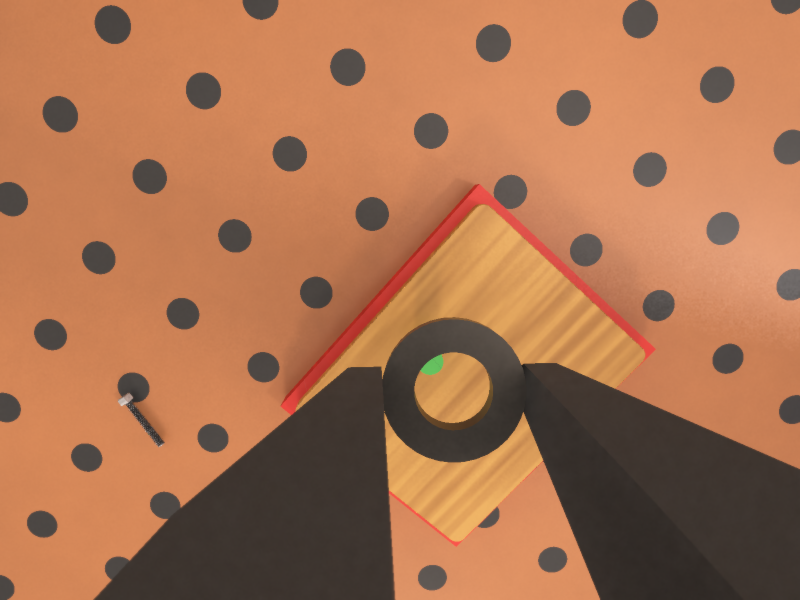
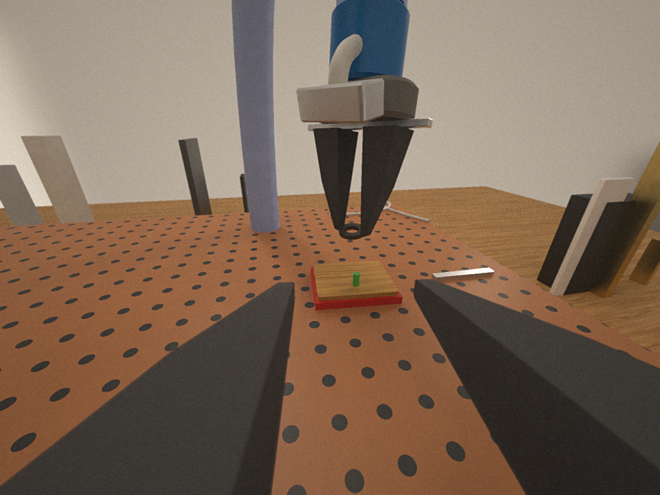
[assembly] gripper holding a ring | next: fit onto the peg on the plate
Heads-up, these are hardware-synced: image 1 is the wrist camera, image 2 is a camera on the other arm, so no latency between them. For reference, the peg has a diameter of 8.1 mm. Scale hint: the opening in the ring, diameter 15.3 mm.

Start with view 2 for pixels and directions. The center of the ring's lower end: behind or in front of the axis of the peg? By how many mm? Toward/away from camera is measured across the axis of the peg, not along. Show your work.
View 2: leading end at (352, 233), peg at (356, 273)
View 1: leading end at (451, 385), peg at (430, 362)
Let g be the gap along the axis, d the offset away from view 2's camera, and s the offset to the right in view 2
s ≈ -7.6 mm
In view 2 it looks 42.3 mm out along the axis: 0.86 g + 0.51 d + 0.01 s = 42.3
In view 1 it looks 5.6 mm out along the axis: 0.31 g + 0.88 d + 0.35 s = 5.6
Solving: g = 55.3 mm, d = -10.1 mm
=> In front, 10.1 mm
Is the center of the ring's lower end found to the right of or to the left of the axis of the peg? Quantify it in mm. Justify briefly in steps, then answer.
Leading end at (352, 233), peg at (356, 273)
Gap along the axis ≈ 55.1 mm
Pushed straight on, it lands at (349, 277)
Its miss has a component of 6.4 px to the left
Scale that way ≈ 0.85 px/mm
Offset = 6.4 / 0.85 = 7.5 mm
=> Left, 7.5 mm
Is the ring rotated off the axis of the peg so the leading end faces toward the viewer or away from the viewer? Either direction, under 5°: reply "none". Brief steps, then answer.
If it were straight, the ring would be seen about 68° from end-on
It's seen about 60° from end-on
Its back end leans 68 - 60 = 8° toward the viewer, so its leading end points away from the viewer
=> Away
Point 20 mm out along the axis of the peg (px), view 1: (435, 385)
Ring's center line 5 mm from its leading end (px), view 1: (453, 391)
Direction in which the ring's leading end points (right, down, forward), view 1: [0.03, -0.06, 1.00]
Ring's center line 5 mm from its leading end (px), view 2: (351, 229)
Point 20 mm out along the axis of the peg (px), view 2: (357, 258)
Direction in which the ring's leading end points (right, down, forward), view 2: [0.05, 0.84, 0.55]
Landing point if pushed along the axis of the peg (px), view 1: (432, 321)
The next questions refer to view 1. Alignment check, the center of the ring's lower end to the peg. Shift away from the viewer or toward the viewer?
Away
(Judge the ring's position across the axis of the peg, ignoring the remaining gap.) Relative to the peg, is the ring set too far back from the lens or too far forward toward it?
Too far forward toward the lens, 12.2 mm.
